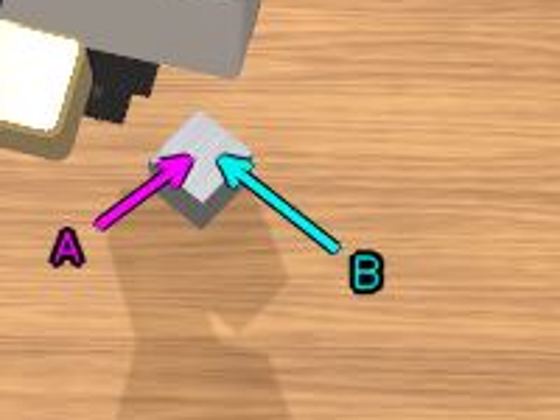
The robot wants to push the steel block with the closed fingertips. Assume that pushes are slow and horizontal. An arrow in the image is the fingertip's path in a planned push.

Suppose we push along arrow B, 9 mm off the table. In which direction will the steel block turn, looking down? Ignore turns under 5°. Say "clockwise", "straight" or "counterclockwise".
counterclockwise
